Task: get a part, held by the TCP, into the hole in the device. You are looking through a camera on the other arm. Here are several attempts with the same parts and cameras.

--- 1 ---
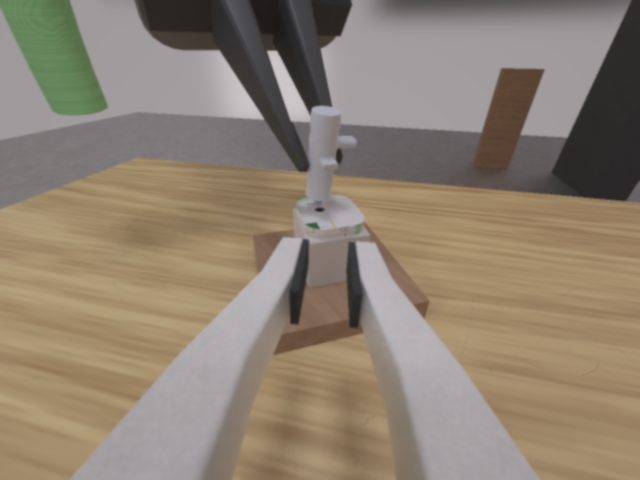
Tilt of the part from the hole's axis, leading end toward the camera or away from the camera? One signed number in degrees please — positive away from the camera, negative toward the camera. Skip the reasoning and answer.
8
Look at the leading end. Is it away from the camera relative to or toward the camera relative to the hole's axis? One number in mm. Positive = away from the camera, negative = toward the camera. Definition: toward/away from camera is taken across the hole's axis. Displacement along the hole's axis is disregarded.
2.0

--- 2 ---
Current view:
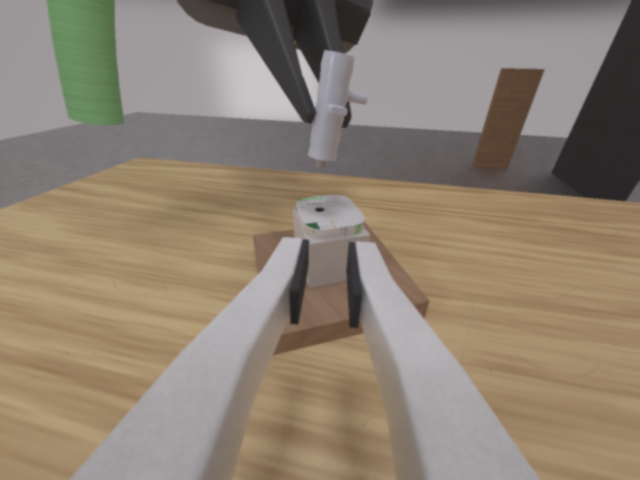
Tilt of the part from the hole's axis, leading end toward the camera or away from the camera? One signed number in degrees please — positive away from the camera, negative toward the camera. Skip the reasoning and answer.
-4
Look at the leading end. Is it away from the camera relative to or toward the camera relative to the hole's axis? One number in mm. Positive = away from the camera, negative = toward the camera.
-2.5

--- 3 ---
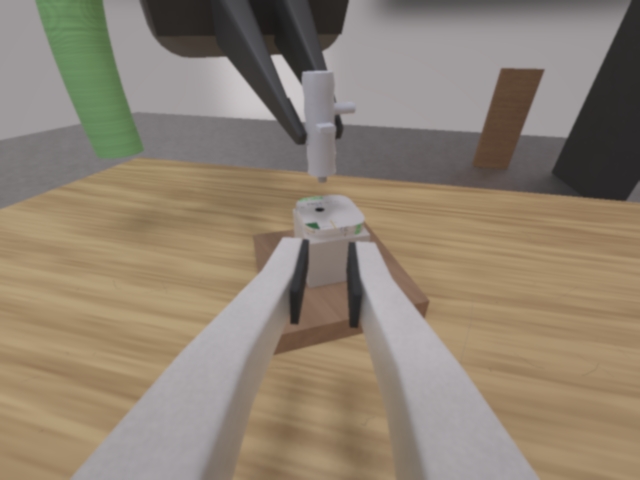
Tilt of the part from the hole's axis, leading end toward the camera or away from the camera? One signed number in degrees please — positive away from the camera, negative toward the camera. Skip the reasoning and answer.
1
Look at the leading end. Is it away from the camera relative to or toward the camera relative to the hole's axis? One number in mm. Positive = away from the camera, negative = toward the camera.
-4.0

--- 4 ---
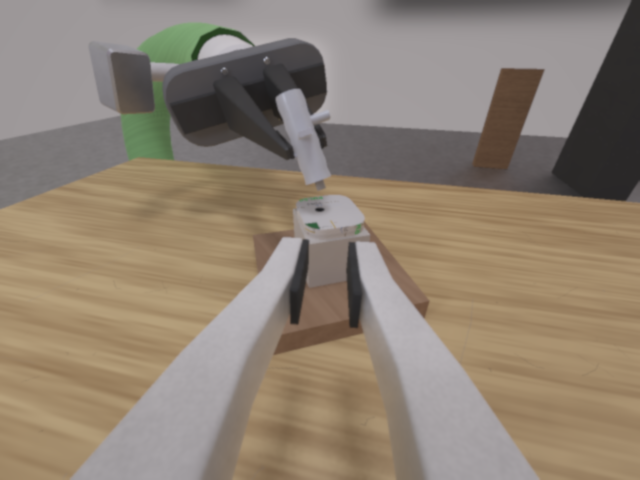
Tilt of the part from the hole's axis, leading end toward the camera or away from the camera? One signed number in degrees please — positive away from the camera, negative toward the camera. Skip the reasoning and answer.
-19
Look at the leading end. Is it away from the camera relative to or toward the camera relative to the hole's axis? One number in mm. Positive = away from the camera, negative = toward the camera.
-2.2

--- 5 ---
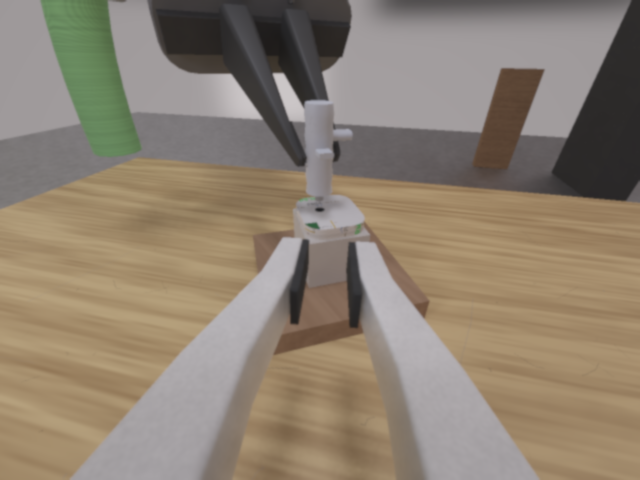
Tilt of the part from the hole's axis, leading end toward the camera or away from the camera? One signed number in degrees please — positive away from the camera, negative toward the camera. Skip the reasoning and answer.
0
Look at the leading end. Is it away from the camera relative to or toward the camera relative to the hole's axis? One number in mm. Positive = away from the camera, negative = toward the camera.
0.1

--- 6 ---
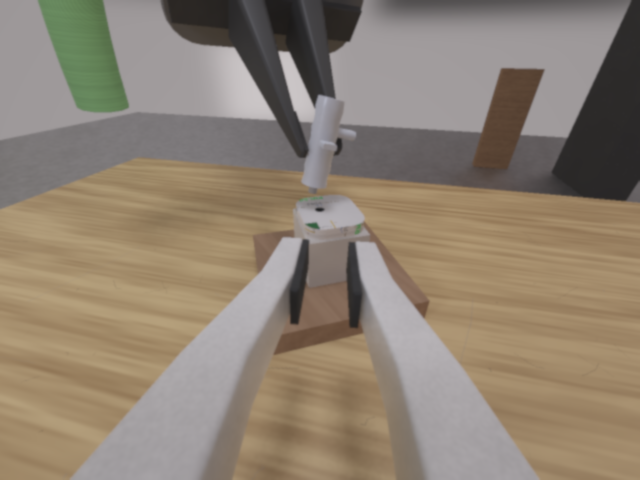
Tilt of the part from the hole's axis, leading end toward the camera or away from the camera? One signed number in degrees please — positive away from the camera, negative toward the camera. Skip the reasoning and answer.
-5
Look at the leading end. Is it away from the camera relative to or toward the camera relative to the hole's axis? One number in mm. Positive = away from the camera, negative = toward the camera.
5.8
